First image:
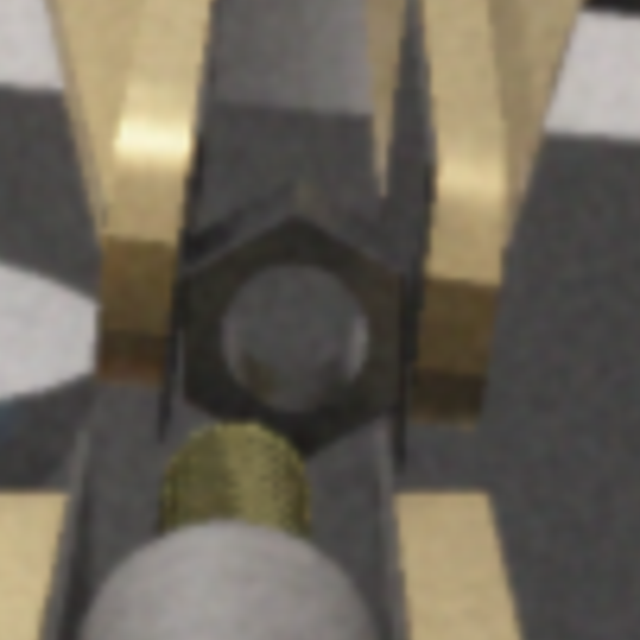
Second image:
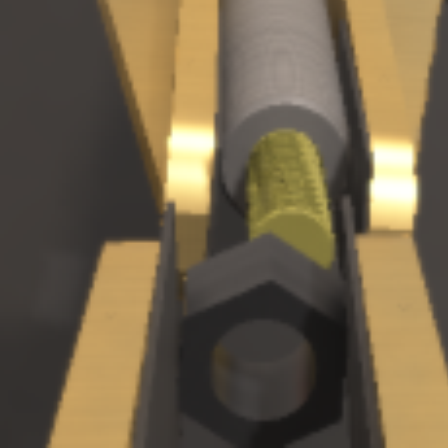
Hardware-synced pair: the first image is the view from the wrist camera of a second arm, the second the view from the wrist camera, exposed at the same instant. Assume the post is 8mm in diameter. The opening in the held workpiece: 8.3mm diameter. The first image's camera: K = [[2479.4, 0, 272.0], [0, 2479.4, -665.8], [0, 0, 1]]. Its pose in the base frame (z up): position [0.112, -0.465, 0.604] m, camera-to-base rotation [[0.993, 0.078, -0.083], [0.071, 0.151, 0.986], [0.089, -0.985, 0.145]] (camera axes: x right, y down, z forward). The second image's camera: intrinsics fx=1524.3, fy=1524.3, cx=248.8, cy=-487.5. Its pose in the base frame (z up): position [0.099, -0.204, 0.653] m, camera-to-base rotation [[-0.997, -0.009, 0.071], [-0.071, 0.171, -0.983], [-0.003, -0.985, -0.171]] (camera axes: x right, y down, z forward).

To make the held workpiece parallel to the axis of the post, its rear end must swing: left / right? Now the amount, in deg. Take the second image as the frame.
right, 0.5 degrees

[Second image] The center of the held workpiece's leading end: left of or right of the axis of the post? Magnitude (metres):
left, 0.0029 m

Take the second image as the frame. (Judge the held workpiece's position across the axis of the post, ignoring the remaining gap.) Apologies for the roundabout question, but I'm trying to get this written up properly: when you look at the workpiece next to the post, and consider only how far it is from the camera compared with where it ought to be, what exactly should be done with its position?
Move it farther from the camera

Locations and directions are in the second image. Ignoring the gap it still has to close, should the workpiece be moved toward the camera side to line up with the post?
No
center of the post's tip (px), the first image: (234, 495)
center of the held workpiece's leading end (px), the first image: (294, 337)
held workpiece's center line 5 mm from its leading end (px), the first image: (294, 309)
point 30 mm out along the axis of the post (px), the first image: (241, 275)
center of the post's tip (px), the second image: (291, 250)
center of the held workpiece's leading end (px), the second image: (261, 315)
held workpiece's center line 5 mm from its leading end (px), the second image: (262, 355)
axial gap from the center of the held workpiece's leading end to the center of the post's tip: 0.0149 m
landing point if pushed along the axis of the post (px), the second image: (258, 224)
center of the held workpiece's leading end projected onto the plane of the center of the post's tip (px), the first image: (297, 453)
